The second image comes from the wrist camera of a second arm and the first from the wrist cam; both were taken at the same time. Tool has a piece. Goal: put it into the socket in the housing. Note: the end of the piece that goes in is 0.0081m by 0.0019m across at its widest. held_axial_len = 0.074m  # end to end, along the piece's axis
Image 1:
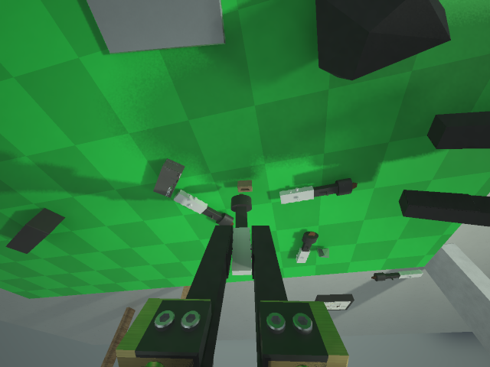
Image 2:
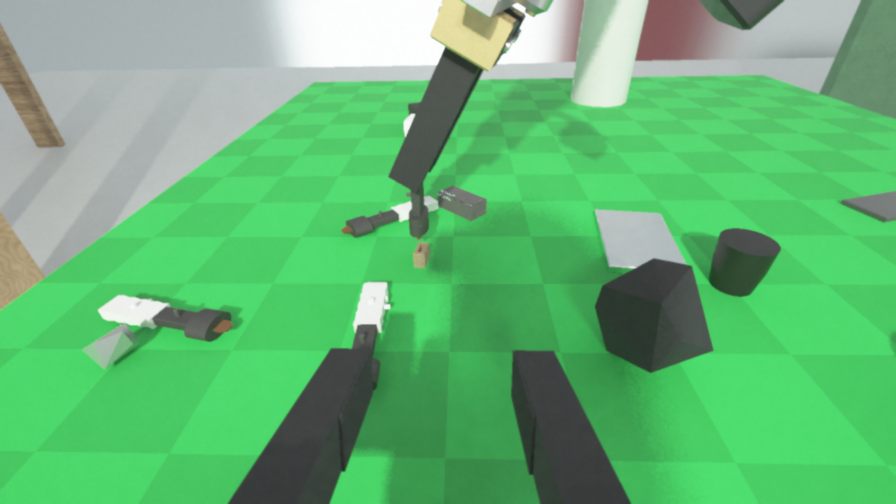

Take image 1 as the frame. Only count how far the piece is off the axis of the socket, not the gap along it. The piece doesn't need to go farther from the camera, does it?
No, it doesn't.

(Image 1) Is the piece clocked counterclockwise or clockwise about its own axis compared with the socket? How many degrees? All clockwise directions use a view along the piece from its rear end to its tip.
Hard to tell from this view: probably between 17° clockwise and 11° counterclockwise. A closer look or another angle would help.

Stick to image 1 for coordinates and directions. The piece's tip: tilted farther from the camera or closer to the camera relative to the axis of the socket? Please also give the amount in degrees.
farther, 1°
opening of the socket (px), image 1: [244, 189]
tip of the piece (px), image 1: [241, 194]
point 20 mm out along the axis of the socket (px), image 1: [244, 204]
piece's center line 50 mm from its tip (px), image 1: [241, 240]
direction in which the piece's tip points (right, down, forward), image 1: [-0.02, -0.62, 0.78]
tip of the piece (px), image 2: [419, 238]
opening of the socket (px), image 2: [421, 248]
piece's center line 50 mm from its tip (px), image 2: [415, 161]
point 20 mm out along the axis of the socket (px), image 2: [419, 219]
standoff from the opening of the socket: 5 mm
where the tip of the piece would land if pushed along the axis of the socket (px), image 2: [420, 244]
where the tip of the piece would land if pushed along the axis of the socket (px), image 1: [241, 190]
